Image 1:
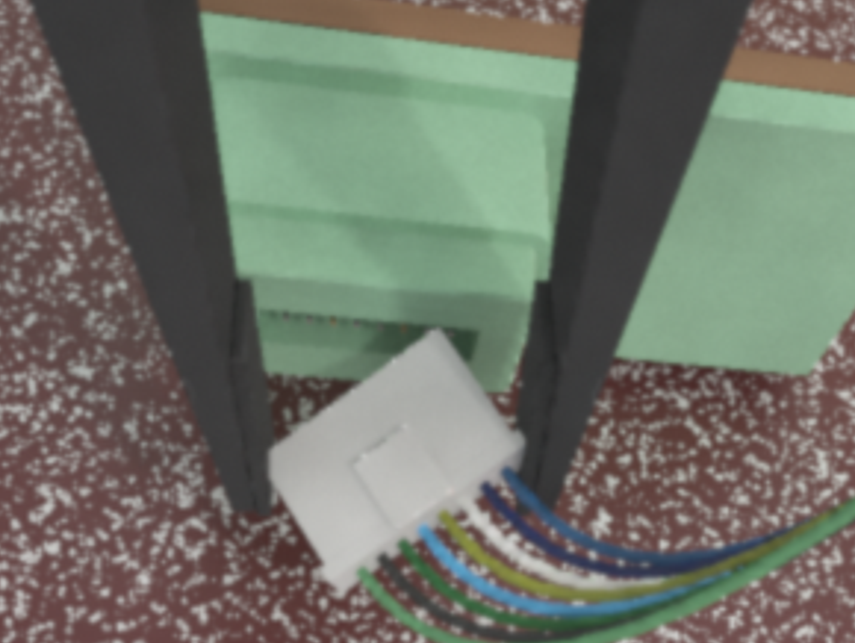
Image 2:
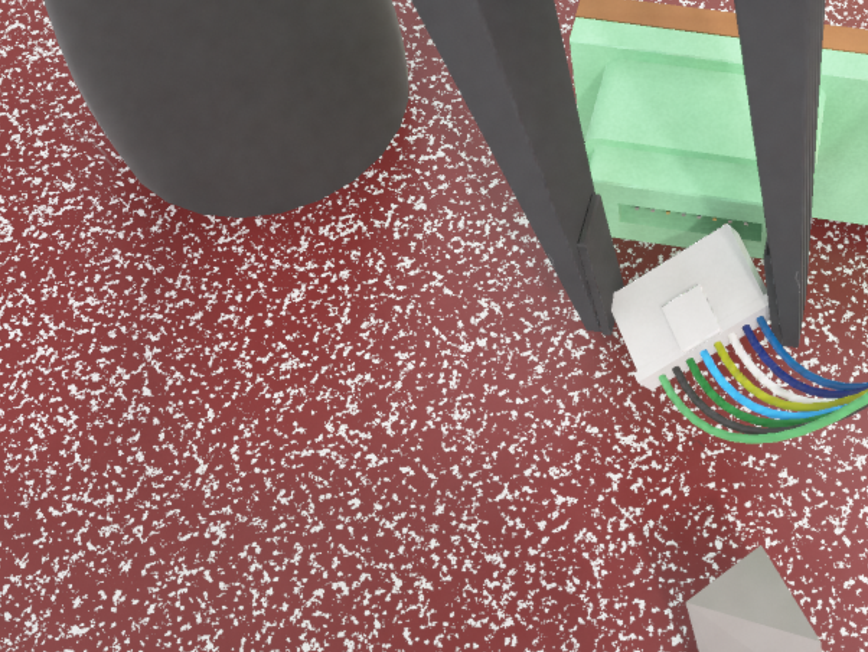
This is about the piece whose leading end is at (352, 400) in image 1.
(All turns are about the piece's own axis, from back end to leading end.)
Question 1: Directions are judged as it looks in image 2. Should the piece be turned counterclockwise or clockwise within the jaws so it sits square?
clockwise

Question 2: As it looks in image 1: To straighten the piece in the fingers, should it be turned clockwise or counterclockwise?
clockwise

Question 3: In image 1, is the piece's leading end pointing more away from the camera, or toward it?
away
